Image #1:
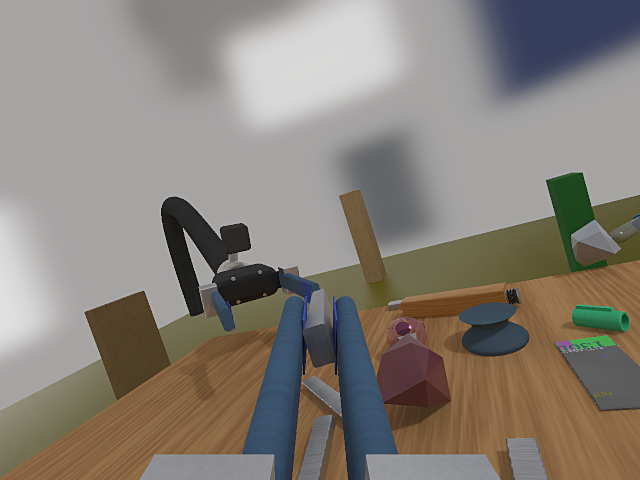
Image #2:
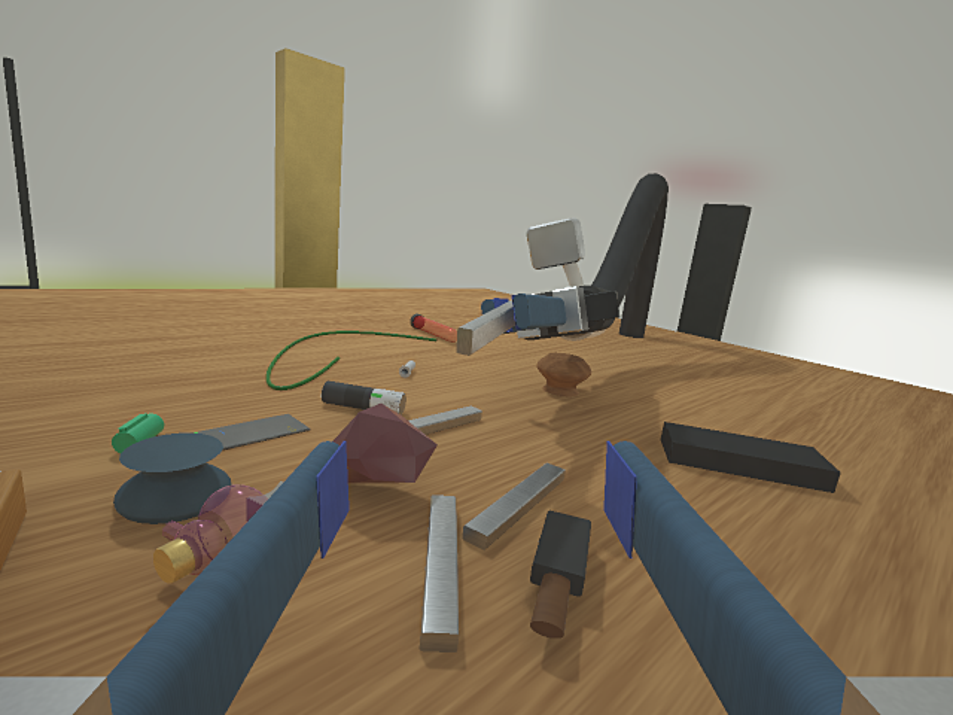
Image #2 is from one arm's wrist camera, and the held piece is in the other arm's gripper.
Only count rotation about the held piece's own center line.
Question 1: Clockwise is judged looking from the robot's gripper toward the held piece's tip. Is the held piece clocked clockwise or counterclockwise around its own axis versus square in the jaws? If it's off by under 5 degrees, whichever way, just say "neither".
Counterclockwise
